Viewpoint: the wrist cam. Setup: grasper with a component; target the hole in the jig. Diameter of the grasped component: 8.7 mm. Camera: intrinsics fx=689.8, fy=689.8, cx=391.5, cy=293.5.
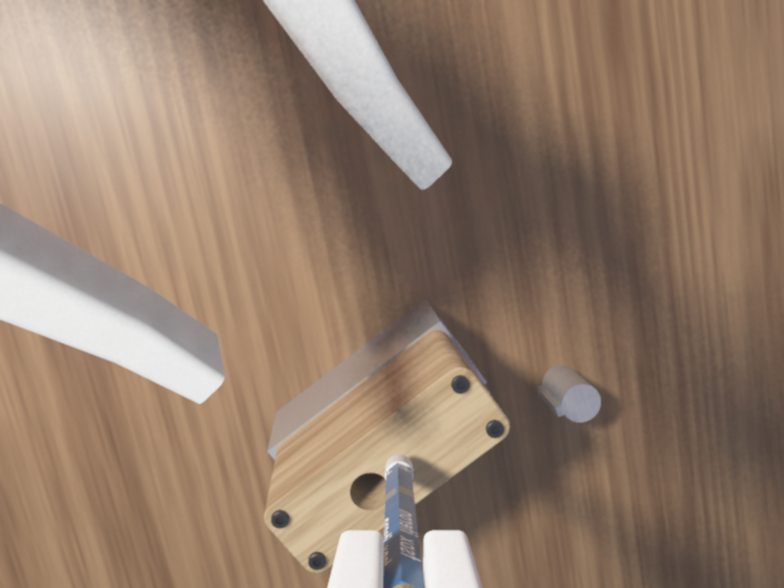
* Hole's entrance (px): [370, 491]
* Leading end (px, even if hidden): [399, 467]
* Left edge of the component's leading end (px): [388, 468]
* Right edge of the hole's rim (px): [390, 488]
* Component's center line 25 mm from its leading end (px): [399, 488]
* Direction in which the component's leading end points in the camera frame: [0.00, 0.00, 1.00]
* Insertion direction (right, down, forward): [-0.08, -0.18, 0.98]
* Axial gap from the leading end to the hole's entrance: 8.2 mm
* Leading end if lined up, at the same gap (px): [371, 503]
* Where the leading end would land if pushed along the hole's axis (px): [396, 456]
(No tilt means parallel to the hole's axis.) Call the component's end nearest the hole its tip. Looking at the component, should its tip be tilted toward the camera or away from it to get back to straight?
toward
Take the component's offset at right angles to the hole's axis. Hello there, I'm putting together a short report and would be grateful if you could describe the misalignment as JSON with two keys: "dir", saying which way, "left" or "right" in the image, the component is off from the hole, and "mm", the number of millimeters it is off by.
{"dir": "right", "mm": 10.6}
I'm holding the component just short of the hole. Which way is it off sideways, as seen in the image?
Right.
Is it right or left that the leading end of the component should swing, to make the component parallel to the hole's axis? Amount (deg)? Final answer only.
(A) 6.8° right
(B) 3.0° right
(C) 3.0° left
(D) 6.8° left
C
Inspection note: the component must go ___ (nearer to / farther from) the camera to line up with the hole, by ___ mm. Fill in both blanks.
Farther from, 10.7 mm
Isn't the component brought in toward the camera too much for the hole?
Yes
